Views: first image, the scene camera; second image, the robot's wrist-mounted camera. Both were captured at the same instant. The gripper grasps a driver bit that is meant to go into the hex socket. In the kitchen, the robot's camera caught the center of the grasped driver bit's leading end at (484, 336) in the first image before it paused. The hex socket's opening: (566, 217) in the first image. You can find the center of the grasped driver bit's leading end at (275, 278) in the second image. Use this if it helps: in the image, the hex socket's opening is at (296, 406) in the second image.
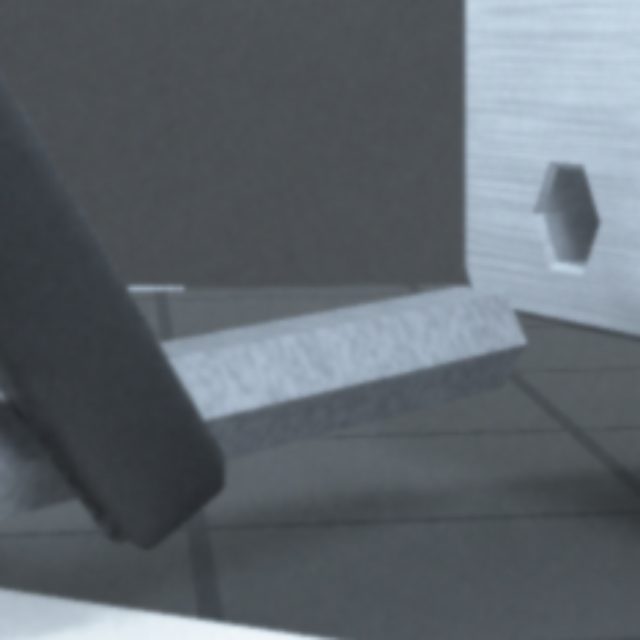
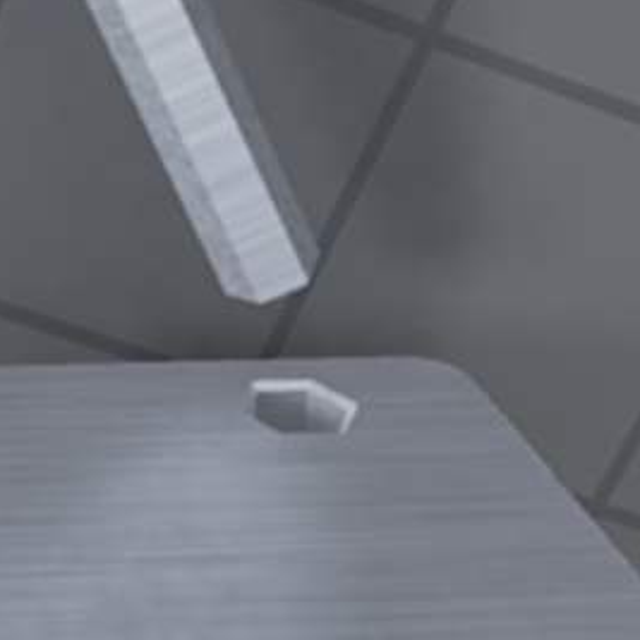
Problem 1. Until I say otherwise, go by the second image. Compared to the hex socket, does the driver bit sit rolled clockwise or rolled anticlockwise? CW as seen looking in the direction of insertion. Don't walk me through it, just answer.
clockwise

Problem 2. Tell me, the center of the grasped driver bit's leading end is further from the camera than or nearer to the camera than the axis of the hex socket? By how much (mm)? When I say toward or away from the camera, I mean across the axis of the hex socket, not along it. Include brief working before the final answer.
The second image: tip at (275, 278), hex socket at (296, 406)
The first image: tip at (484, 336), hex socket at (566, 217)
Let g be the gap along the axis, d the offset away from the second image's camera, and s the offset to the right in the second image
s ≈ -2.8 mm
In the second image it looks 11.8 mm out along the axis: 0.88 g + 0.47 d = 11.8
In the first image it looks 10.1 mm across the axis (down is positive): 0.91 d - 0.41 s = 10.1
Solving: g = 8.2 mm, d = 9.8 mm
=> further, 9.8 mm

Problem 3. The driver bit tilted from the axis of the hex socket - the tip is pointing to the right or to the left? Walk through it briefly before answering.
Tip at (275, 278)
20 mm back along its center line: (194, 103)
If it were straight, that would be at (291, 81)
The difference has a component of 94.0 px to the left
At about 11.06 px/mm, that's 94.0 / 11.06 = 8.5 mm
Its back end leans asin(8.5 / 20) = 25° that way, so its tip points to the right
=> right

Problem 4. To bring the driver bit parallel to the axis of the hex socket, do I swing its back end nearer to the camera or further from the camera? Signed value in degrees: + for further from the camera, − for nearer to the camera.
8

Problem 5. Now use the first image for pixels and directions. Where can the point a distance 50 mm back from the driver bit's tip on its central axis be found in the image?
(88, 425)

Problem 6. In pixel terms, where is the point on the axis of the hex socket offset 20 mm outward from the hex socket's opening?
(367, 227)

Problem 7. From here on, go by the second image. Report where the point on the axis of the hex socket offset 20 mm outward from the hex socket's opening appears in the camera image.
(313, 204)

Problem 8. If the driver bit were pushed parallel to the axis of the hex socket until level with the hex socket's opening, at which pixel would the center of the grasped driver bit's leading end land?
(269, 355)

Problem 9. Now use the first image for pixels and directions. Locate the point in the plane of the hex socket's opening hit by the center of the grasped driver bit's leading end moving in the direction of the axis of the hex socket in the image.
(563, 329)
